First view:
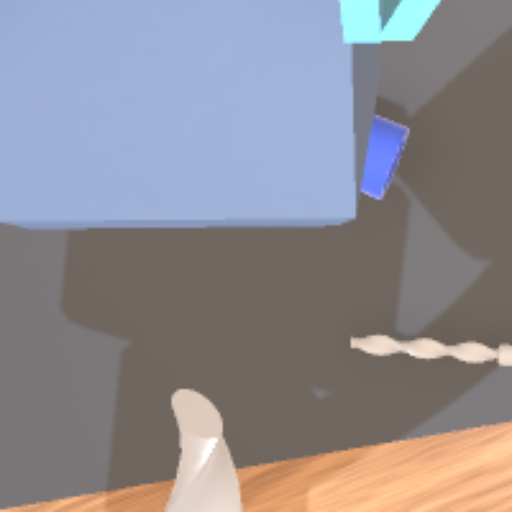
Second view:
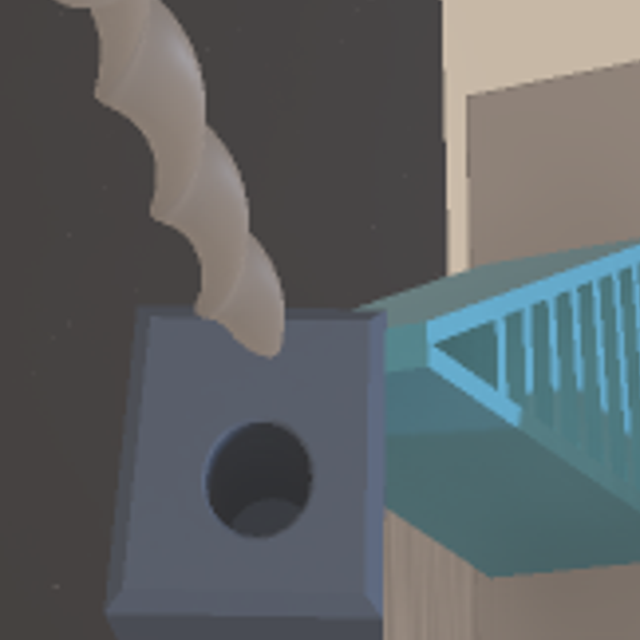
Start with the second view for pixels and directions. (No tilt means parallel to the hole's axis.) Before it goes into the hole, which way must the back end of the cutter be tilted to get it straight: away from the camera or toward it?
The back end must be tilted 3.4° toward the camera.

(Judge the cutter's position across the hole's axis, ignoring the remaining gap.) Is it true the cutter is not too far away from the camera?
No

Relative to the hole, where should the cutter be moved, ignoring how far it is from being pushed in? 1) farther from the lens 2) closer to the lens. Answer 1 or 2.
2

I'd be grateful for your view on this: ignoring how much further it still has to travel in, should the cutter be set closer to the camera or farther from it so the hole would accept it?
closer

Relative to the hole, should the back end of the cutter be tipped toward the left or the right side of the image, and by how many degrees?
Toward the right side, 5.9 degrees

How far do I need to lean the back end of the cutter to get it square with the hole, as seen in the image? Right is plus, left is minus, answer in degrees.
5.9°

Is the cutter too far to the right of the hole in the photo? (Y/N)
Y

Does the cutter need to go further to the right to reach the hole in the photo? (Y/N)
N

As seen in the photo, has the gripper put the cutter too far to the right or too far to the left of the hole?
It has put it too far to the right.
